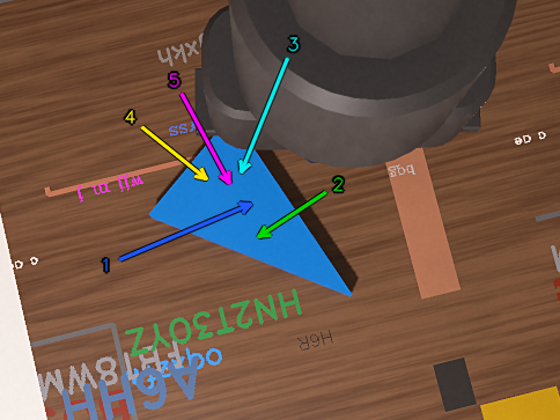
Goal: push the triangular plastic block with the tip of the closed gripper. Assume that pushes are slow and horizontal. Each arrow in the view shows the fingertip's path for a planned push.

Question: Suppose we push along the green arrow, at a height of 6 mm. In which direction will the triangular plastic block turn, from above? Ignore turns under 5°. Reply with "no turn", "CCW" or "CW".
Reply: CW
